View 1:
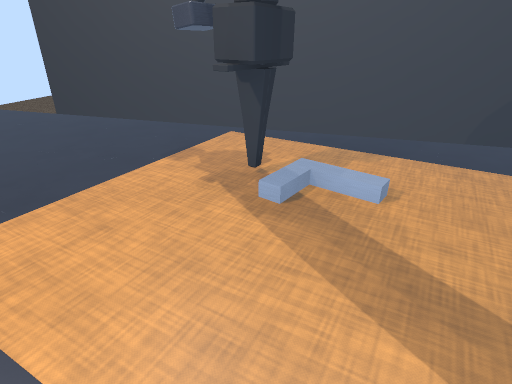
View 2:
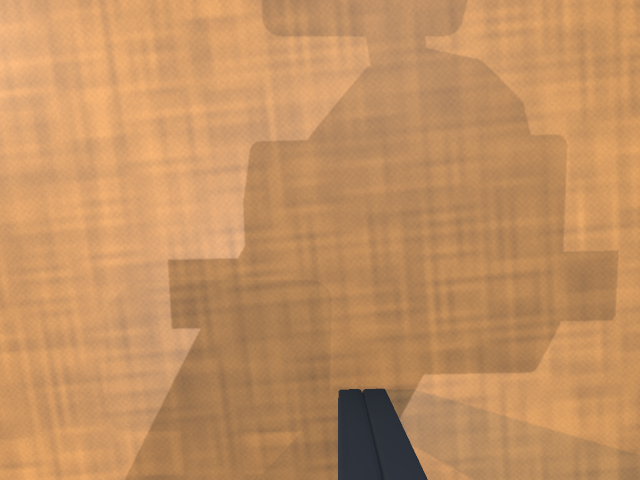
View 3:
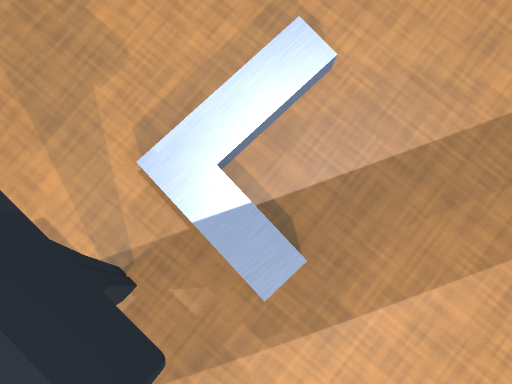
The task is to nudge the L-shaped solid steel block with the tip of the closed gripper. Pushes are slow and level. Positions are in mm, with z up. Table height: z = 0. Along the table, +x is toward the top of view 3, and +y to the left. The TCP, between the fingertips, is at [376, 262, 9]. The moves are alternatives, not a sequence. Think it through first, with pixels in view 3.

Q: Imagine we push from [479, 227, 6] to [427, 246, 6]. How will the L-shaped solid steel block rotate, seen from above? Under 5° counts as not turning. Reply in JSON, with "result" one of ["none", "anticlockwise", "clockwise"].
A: Center of mass: [239, 156]
Path: [195, 81] to [156, 180]
Looking along the push, its line passes 35 mm right of the center of mass.
Pushing on the right turns it counterclockwise.
Answer: {"result": "anticlockwise"}

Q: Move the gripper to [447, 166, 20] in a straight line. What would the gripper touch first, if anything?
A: Path of the gripper's tip: [120, 283] to [316, 136]
Height above the table: 9 mm to 20 mm
After 40 mm, a finger hits the L-shaped solid steel block at [202, 233].
Answer: The L-shaped solid steel block
